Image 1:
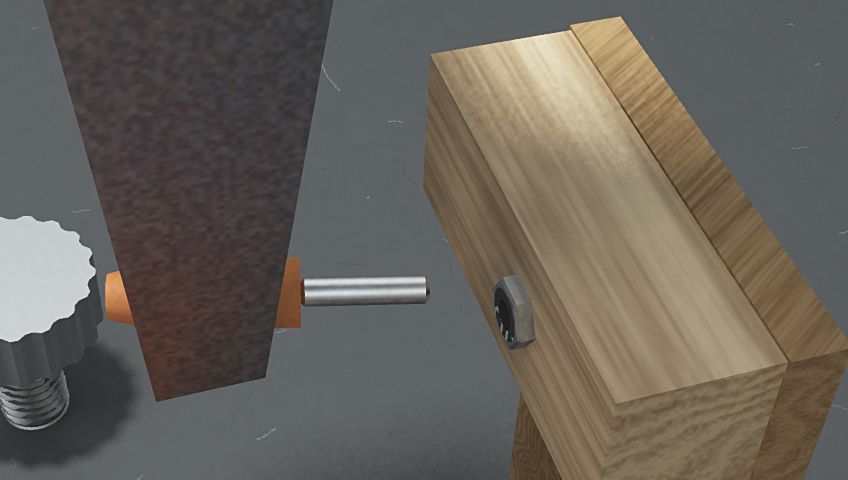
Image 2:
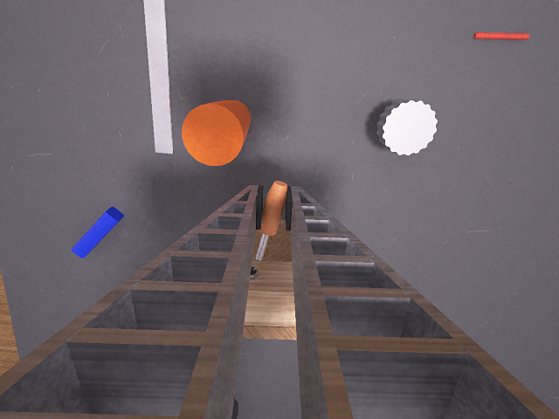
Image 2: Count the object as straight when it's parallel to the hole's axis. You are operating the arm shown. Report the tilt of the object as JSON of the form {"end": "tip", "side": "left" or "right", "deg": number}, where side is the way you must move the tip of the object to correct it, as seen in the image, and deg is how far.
{"end": "tip", "side": "right", "deg": 13}

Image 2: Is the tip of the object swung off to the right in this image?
No.

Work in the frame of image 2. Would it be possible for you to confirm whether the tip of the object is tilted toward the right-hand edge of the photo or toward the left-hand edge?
It is tilted toward the left-hand edge.

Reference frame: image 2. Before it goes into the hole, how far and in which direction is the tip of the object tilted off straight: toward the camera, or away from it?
2° away from the camera

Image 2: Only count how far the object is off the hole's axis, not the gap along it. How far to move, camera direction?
3.2 mm away from the camera.

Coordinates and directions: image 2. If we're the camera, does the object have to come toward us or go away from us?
away from us

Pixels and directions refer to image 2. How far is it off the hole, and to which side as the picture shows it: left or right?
4.9 mm to the right

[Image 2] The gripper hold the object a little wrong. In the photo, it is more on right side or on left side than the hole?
Right side
